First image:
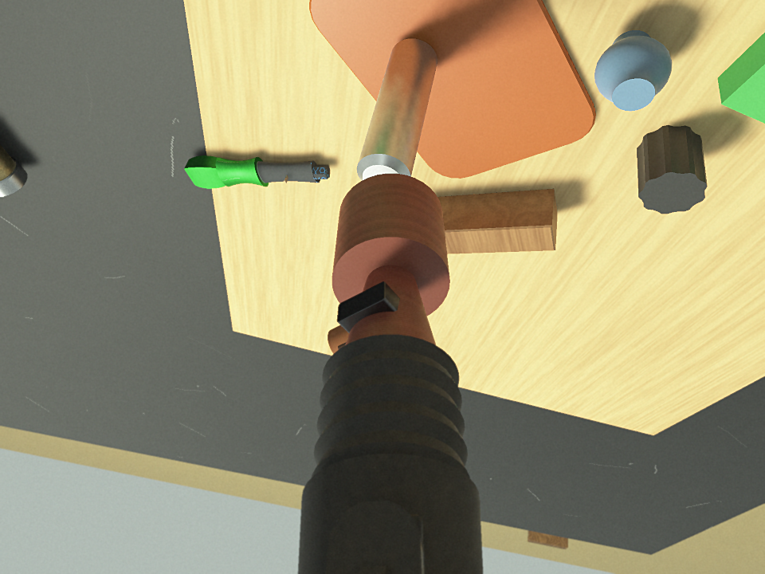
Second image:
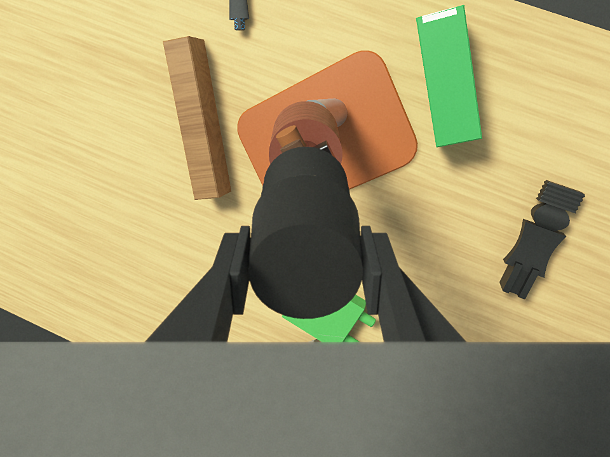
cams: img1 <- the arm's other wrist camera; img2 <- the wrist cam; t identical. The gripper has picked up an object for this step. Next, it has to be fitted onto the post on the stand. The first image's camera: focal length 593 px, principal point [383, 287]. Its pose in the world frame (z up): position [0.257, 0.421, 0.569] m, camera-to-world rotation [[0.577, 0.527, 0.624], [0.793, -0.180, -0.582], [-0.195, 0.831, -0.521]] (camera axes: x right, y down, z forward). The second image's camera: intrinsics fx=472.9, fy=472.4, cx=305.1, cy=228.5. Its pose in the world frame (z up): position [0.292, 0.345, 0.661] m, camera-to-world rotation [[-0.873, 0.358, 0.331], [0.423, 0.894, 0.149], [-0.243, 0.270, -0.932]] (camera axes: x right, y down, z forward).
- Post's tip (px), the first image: [382, 179]
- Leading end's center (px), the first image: [390, 217]
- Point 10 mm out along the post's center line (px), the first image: [374, 208]
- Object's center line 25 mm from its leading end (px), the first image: [390, 284]
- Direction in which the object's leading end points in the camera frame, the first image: [0.01, -0.67, 0.74]
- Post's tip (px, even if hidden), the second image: [310, 118]
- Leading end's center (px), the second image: [305, 133]
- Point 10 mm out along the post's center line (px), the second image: [305, 119]
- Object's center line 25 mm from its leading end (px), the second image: [305, 155]
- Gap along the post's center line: 13.9 mm
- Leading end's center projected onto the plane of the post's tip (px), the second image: [313, 131]
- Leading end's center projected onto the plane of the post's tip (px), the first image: [400, 176]
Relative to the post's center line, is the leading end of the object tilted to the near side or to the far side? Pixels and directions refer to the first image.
Far side
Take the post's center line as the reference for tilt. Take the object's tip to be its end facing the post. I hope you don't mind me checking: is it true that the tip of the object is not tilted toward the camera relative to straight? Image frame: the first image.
Yes
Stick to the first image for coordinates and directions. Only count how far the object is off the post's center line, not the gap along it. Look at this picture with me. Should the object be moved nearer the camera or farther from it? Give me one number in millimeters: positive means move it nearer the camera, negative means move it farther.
-2.9 mm
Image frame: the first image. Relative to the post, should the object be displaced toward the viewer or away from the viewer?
Away from the viewer
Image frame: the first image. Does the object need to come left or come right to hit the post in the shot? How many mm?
Left, 4.6 mm
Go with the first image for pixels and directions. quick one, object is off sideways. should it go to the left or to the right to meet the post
to the left
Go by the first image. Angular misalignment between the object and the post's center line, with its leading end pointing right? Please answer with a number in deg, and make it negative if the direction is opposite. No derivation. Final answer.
-8
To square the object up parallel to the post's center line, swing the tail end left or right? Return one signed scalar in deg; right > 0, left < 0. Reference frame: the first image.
-8
